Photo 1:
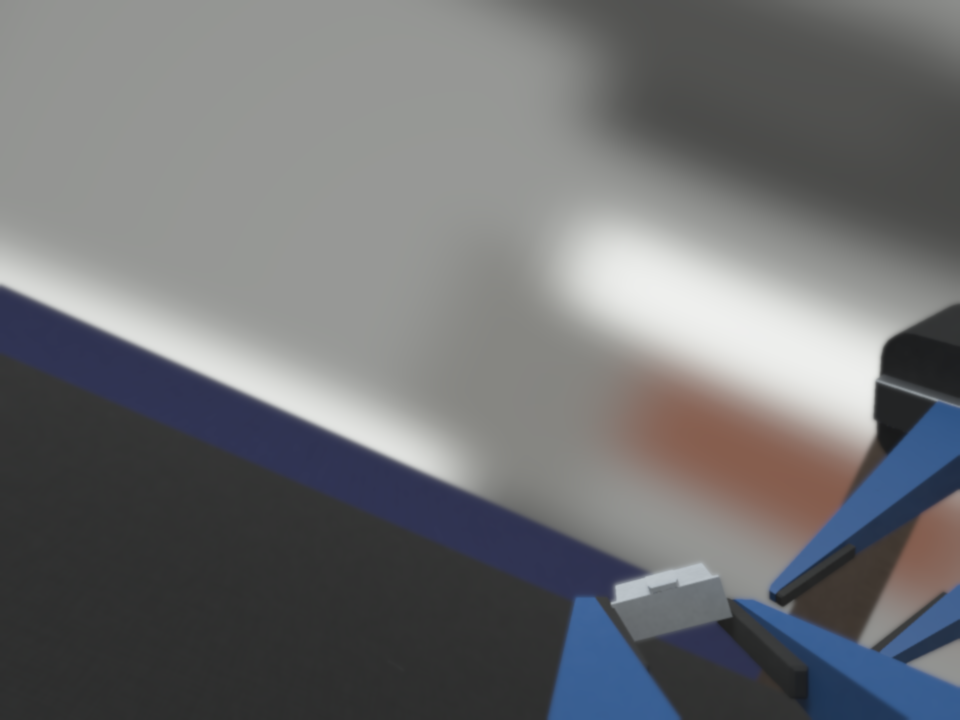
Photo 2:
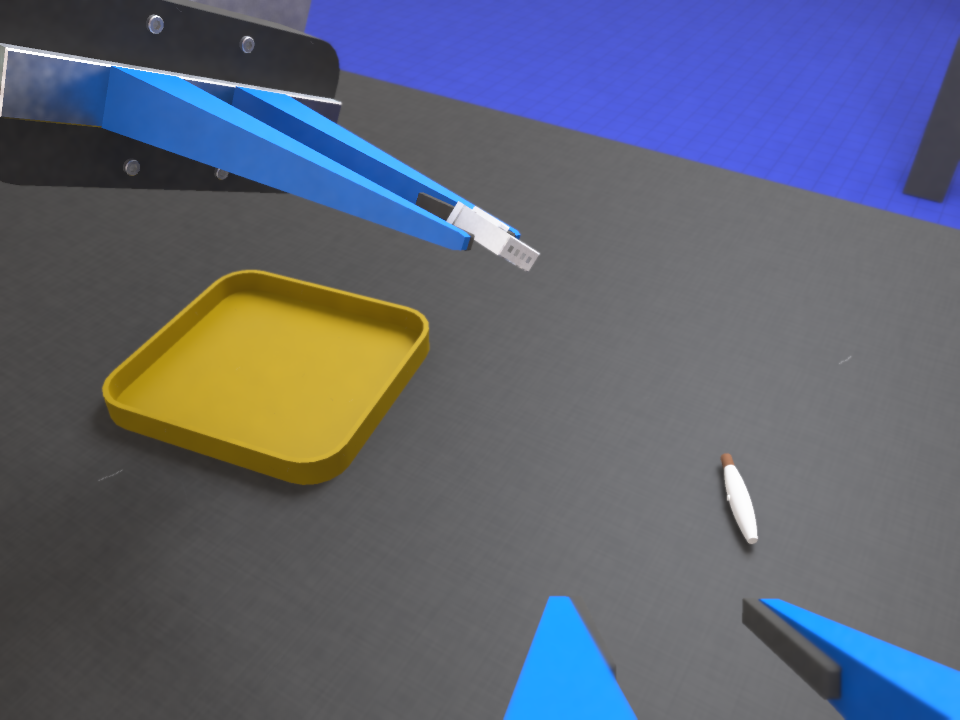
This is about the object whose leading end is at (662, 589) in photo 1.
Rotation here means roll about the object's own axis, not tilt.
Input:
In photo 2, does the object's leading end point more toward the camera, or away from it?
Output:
toward
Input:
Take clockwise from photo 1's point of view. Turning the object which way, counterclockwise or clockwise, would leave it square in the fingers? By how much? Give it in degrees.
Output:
clockwise, 16.6 degrees
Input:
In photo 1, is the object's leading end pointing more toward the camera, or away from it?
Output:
away
